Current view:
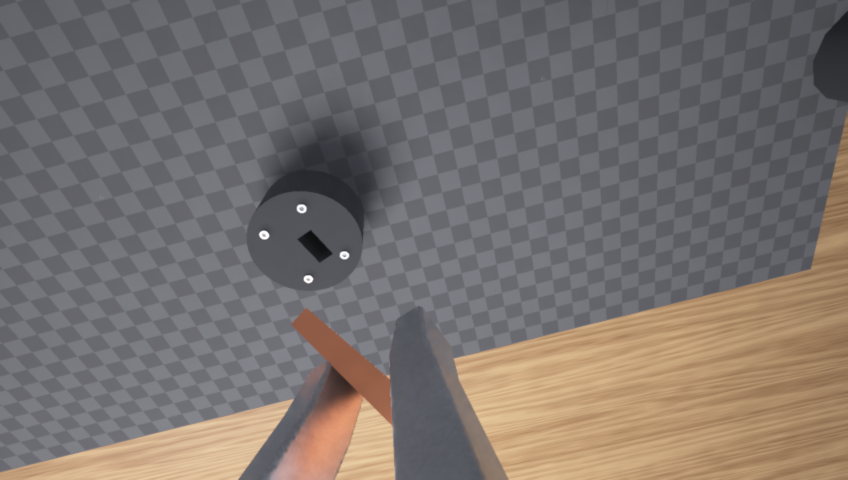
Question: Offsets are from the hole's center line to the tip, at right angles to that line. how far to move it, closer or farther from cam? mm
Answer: farther, 14 mm

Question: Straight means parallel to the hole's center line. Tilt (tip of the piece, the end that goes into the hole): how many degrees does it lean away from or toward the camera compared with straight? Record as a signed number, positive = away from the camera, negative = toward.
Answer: 20°

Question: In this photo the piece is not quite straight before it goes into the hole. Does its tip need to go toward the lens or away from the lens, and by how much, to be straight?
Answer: Toward the lens, 20°

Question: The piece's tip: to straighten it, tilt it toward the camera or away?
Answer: Toward, by 20°.

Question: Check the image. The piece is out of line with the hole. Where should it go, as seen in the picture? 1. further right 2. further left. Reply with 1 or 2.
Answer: 2

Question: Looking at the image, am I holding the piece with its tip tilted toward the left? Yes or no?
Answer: Yes
